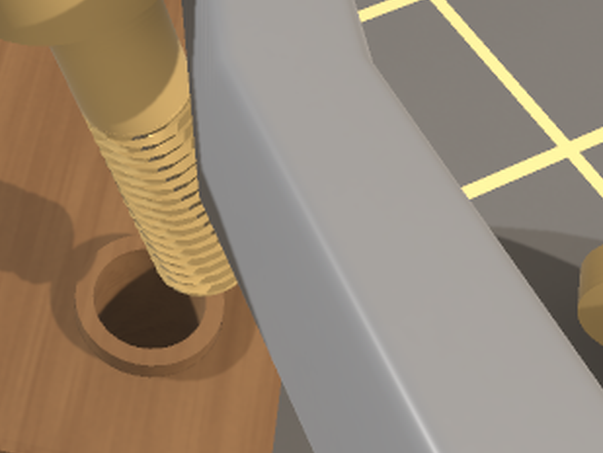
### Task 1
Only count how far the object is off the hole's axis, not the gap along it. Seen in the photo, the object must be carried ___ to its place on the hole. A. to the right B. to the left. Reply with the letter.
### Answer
B

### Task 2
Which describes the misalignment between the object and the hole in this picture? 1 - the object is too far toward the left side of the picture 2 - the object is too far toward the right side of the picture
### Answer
2

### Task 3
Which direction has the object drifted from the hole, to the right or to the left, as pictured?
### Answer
It has drifted to the right.

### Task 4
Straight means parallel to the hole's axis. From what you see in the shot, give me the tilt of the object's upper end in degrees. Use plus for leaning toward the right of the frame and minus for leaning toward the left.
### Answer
-18°
